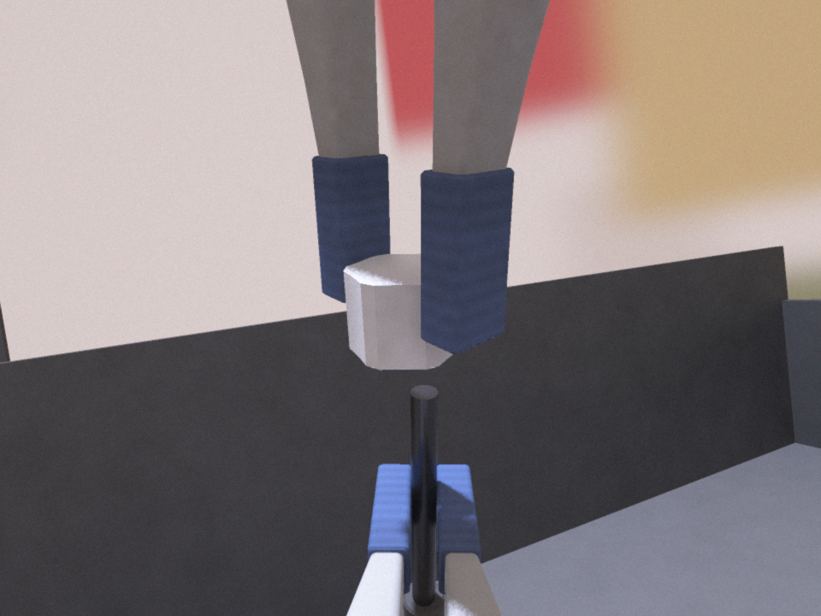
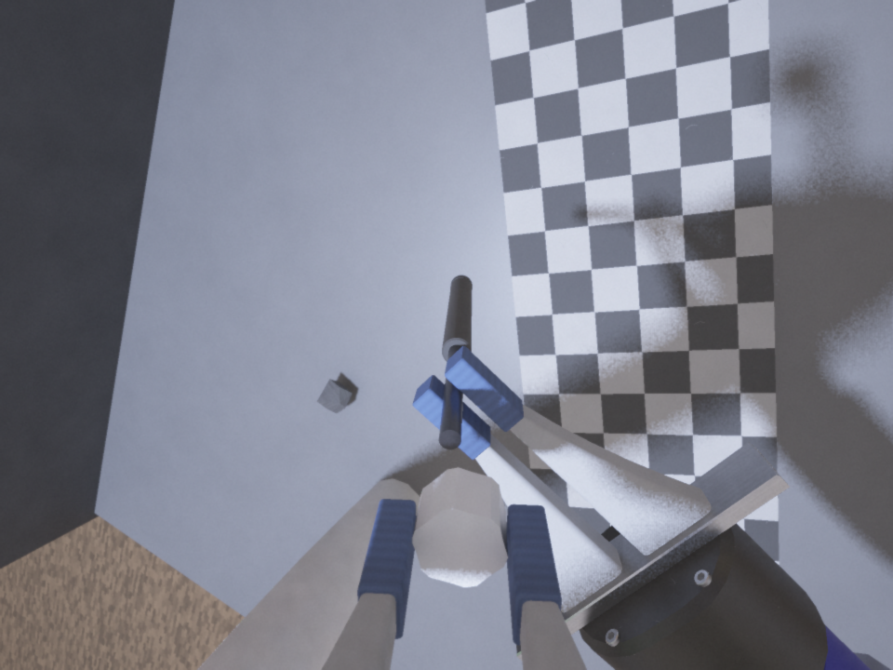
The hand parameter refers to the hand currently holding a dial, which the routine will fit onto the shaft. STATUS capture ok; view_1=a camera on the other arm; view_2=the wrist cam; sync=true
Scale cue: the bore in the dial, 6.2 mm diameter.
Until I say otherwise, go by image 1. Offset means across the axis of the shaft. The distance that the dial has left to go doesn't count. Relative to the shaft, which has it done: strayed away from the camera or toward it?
toward

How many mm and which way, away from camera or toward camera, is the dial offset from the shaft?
8.5 mm toward the camera.

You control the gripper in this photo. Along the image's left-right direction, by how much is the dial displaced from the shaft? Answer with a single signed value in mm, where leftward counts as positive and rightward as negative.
+3.6 mm
